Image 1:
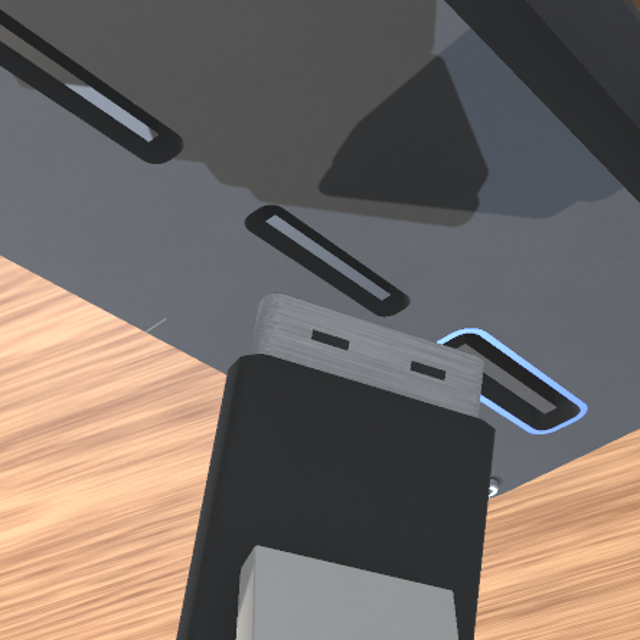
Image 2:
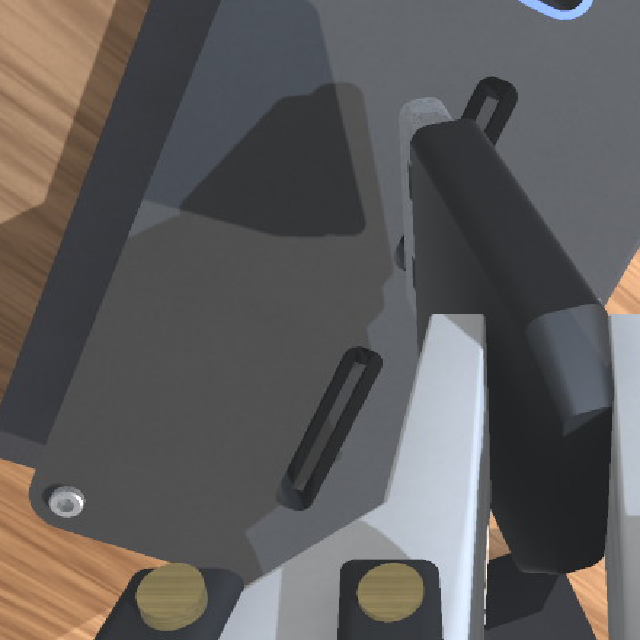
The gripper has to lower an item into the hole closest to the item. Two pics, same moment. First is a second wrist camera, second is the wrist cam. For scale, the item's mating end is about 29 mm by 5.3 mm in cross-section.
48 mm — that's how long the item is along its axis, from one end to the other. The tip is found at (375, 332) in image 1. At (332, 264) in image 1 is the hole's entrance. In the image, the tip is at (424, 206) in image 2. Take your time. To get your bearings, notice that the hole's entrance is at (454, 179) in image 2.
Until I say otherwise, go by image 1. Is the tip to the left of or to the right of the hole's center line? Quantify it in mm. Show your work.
Tip at (375, 332), hole at (332, 264)
Gap along the axis ≈ 13.1 mm
Pushed straight in, it lands at (360, 249)
Its miss has a component of 30.4 px right
Scale that way ≈ 7.88 px/mm
Offset = 30.4 / 7.88 = 3.9 mm
Answer: 3.9 mm right

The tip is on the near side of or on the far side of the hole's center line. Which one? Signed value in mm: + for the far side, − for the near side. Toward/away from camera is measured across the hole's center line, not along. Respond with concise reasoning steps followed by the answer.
Image 1: tip at (375, 332), hole at (332, 264)
Image 2: tip at (424, 206), hole at (454, 179)
Let g be the gap along the axis, d the offset away from image 1's camera, and s the offset to the right in image 1
s ≈ 3.9 mm
In image 1 it looks 8.8 mm out along the axis: 0.77 g + 0.63 d - 0.01 s = 8.8
In image 2 it looks -3.7 mm across the axis (right is positive): 0.88 d - 0.48 s = -3.7
Solving: g = 13.2 mm, d = -2.1 mm
Answer: -2.1

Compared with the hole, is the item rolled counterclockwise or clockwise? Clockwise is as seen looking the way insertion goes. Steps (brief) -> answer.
Across its tip, its midline runs from (263, 296) to (479, 365)
Matched to the hole, that would run from (296, 279) to (443, 378)
So it's rolled about 27° counterclockwise
Answer: counterclockwise

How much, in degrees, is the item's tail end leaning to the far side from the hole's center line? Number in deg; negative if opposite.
10

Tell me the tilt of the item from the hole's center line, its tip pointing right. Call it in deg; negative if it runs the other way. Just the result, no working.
16

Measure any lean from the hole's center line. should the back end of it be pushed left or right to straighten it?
right
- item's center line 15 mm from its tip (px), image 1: (358, 447)
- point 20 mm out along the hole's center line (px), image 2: (458, 248)
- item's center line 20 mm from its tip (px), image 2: (480, 306)
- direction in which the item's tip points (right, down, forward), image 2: [-0.37, -0.56, 0.74]
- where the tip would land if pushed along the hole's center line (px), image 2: (423, 163)

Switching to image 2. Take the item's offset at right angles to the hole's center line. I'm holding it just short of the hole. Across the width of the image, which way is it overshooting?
To the left.

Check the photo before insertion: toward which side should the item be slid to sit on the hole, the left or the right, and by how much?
The right, 3.8 mm
